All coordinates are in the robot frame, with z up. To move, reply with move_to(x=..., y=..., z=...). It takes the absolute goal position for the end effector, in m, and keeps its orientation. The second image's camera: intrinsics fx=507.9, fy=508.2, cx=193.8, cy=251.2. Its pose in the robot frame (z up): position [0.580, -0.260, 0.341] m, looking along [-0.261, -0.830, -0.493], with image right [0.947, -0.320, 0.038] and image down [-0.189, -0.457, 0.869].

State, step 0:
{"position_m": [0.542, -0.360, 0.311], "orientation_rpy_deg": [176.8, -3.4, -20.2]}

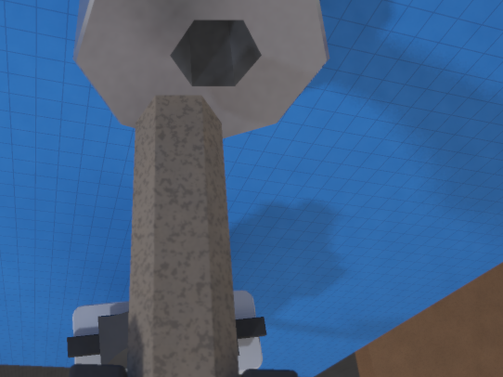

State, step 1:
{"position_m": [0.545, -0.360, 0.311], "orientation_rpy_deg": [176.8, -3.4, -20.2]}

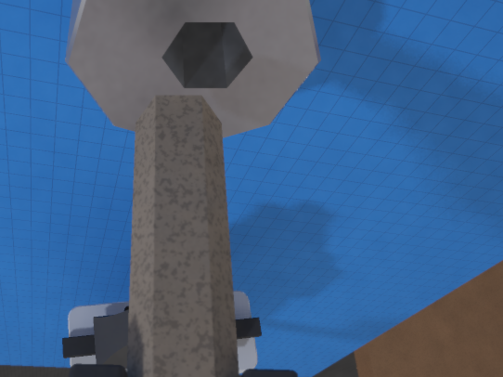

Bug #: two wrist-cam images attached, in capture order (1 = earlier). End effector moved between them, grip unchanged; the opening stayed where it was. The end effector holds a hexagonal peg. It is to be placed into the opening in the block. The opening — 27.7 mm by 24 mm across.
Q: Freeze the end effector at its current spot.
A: move_to(x=0.545, y=-0.360, z=0.311)
